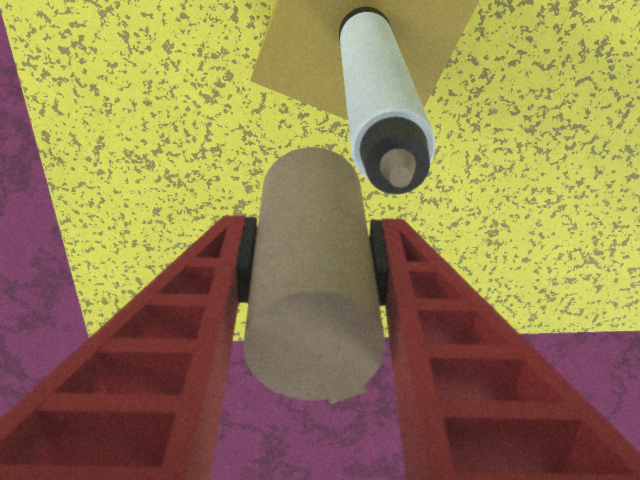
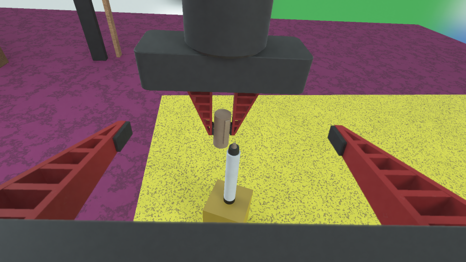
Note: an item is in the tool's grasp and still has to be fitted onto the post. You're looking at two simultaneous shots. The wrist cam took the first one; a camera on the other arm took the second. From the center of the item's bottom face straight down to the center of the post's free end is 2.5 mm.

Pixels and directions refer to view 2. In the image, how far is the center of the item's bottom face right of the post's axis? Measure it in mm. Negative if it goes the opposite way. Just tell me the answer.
-17.2
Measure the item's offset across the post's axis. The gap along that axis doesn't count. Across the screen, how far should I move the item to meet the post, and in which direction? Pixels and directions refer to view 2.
17.2 mm to the right
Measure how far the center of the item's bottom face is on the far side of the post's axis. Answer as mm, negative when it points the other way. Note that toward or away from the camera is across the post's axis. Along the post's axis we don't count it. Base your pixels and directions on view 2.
-3.9
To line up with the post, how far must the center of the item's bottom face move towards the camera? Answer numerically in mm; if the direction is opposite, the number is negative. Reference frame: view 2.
-3.9
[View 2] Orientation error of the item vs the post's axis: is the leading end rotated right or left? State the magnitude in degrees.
1° left
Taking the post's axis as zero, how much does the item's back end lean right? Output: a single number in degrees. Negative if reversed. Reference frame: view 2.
1
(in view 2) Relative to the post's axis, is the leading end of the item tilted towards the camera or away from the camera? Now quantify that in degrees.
1° away
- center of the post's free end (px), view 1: (400, 177)
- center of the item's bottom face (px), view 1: (311, 192)
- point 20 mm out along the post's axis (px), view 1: (412, 226)
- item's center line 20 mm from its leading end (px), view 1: (312, 246)
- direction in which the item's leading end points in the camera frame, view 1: [-0.02, -0.52, 0.85]
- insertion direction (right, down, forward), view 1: [0.00, -0.50, 0.86]
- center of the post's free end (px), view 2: (234, 143)
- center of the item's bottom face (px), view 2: (220, 143)
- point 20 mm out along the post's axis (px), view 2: (235, 131)
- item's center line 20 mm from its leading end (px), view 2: (221, 131)
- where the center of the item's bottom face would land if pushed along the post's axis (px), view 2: (220, 144)
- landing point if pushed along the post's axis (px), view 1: (311, 186)
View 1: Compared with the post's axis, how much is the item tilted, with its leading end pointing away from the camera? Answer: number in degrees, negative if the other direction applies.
-1
